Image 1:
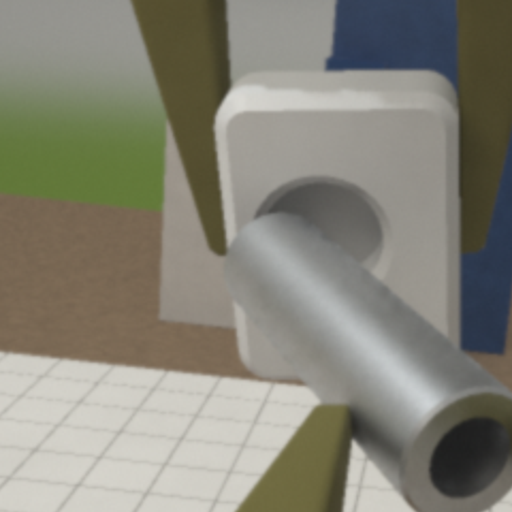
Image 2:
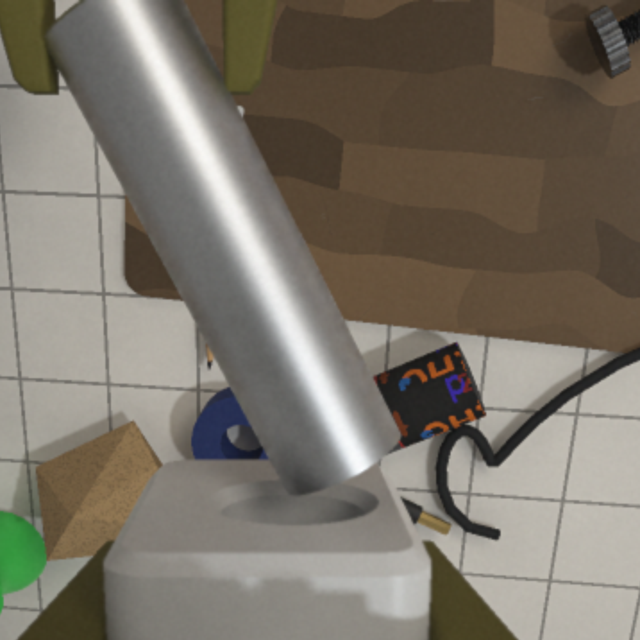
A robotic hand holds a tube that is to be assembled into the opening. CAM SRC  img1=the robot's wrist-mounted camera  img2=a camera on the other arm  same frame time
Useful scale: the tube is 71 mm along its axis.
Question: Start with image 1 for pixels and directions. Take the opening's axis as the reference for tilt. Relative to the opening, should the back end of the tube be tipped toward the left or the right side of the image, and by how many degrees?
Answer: Toward the left side, 26 degrees
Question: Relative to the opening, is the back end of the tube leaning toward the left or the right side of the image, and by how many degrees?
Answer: Toward the right side, 26 degrees
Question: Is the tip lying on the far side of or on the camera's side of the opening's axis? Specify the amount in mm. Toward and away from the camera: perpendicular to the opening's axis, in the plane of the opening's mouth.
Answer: far side, 3.8 mm
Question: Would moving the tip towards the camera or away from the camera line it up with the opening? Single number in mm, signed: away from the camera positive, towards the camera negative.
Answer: -3.8
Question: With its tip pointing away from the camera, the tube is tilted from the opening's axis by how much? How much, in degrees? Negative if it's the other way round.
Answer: 11
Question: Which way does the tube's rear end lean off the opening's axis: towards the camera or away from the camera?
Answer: towards
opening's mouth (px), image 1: (322, 243)
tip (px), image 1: (276, 264)
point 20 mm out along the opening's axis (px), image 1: (310, 292)
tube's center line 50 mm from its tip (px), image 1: (398, 386)
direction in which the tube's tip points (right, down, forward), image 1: [-0.46, -0.38, 0.81]
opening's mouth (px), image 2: (292, 500)
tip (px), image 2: (342, 461)
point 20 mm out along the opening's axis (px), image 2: (293, 368)
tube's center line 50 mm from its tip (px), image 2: (182, 153)
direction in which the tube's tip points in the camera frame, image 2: [0.46, 0.86, 0.23]
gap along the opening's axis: 5.6 mm
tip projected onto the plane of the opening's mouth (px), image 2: (342, 497)
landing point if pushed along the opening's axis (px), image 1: (280, 251)
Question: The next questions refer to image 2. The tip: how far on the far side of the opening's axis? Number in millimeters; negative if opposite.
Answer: 1.8
